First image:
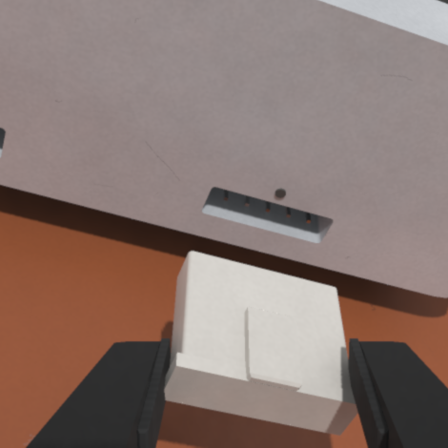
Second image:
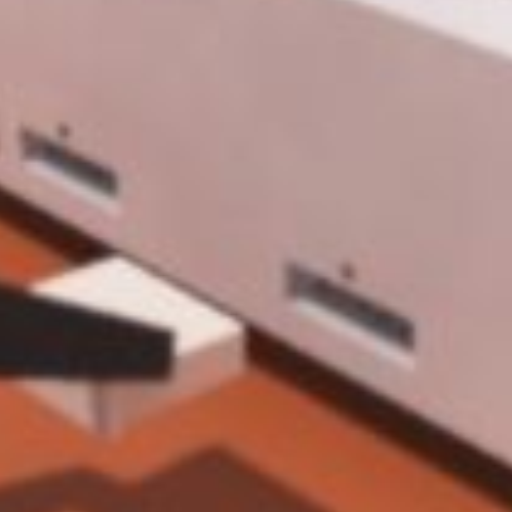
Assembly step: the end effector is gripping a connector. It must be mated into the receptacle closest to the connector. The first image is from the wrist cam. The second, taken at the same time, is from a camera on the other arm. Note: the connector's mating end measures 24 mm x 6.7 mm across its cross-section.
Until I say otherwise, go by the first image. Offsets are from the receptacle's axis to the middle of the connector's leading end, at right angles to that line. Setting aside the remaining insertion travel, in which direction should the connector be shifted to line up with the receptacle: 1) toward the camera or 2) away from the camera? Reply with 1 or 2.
2
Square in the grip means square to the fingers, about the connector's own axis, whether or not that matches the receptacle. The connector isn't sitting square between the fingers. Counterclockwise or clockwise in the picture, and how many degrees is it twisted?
Clockwise, 21°
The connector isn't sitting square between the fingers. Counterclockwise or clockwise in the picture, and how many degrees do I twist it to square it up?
Counterclockwise, 21°
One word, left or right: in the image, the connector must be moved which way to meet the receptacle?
right
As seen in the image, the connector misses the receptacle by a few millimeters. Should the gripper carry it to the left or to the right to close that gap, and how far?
To the right, 2.0 mm
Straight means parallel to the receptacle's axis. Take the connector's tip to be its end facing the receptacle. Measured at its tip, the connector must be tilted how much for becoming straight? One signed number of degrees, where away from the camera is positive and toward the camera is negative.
-2°
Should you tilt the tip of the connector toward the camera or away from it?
toward
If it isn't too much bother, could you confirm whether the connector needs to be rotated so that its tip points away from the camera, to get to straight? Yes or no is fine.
No
